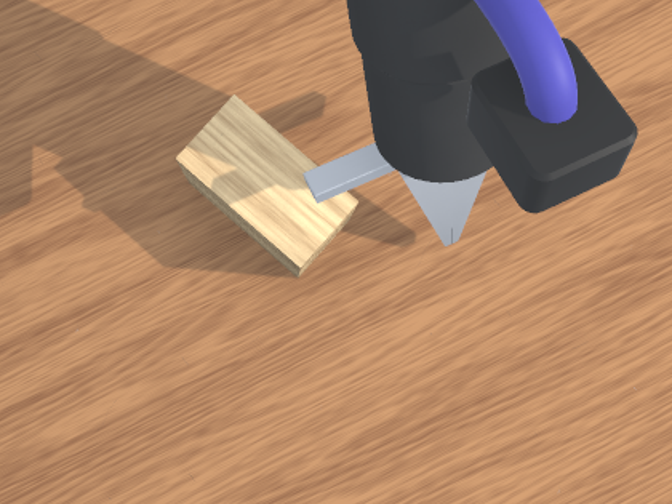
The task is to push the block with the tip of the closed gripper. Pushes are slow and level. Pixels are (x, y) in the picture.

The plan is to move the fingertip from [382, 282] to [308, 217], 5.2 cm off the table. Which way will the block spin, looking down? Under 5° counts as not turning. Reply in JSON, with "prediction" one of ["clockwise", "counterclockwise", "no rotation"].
{"prediction": "no rotation"}
